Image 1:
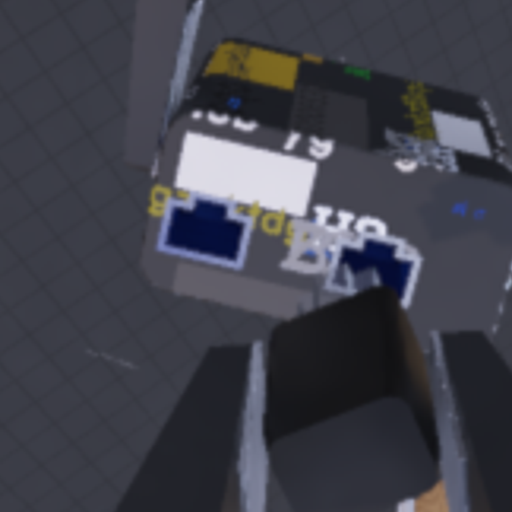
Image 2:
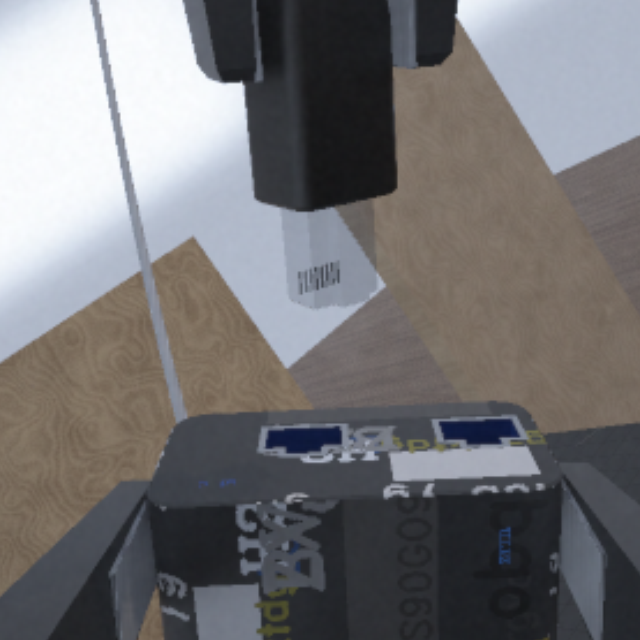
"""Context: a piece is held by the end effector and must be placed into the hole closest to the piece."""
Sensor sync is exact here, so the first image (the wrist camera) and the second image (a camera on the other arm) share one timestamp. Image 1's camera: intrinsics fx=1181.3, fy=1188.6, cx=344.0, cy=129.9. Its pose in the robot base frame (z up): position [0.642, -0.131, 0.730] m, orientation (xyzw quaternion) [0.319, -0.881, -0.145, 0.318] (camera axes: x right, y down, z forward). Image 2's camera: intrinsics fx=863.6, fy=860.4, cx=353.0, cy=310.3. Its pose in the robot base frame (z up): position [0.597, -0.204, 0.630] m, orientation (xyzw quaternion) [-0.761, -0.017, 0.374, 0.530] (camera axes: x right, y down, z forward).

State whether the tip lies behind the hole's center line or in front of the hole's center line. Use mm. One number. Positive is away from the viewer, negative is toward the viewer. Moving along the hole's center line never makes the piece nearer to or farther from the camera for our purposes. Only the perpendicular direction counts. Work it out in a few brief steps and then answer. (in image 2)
Image 2: tip at [333, 296], hole at [303, 437]
Image 1: tip at [344, 301], hole at [373, 272]
Let g be the gap along the axis, d the offset away from image 2's camera, and s the offset to the right in image 2
s ≈ 5.7 mm
In image 2 it looks 20.4 mm out along the axis: 0.91 g + 0.43 d - 0.01 s = 20.4
In image 1 it looks 3.9 mm out along the axis: 0.4 g + 0.89 d - 0.23 s = 3.9
Solving: g = 25.0 mm, d = -5.4 mm
So: -5.4
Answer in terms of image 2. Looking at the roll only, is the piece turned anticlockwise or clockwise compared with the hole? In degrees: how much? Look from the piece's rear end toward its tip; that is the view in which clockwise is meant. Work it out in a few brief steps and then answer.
Across its tip, its midline runs from [301, 305] to [364, 287]
Matched to the hole, that would run from [294, 298] to [372, 293]
So it's rolled about 36° anticlockwise
So: Anticlockwise, 36°
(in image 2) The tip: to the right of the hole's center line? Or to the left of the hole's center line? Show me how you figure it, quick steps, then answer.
Tip at [333, 296], hole at [303, 437]
Gap along the axis ≈ 25.1 mm
Pushed straight in, it lands at [340, 449]
Its miss has a component of 35.8 px to the right
Scale that way ≈ 6.28 px/mm
Offset = 35.8 / 6.28 = 5.7 mm
So: Right
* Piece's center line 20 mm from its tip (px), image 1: [347, 363]
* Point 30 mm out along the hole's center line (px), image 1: [375, 358]
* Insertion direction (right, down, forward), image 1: [0.01, -0.28, 0.96]
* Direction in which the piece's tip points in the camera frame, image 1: [-0.02, -0.25, 0.97]
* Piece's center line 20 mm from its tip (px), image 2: [324, 161]
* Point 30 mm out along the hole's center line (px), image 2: [293, 257]
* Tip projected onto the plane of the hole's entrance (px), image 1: [346, 236]
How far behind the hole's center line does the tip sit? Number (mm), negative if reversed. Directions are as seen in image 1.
-6.4
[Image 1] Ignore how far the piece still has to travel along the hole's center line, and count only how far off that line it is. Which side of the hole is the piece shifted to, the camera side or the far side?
The camera side, 6.4 mm.
